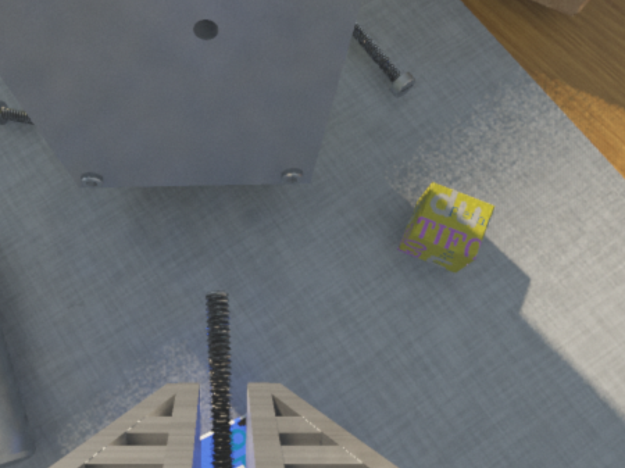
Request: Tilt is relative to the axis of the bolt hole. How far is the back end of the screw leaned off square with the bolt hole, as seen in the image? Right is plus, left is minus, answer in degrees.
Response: 2°

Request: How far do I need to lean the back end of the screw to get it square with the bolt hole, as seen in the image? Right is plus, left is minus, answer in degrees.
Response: -2°

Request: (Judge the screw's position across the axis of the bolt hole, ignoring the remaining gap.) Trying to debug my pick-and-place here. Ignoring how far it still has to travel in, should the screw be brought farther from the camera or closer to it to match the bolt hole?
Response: Closer

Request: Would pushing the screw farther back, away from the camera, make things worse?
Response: Yes

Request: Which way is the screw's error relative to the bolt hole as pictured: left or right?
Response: Right

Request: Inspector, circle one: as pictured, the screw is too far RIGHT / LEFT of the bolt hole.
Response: Right
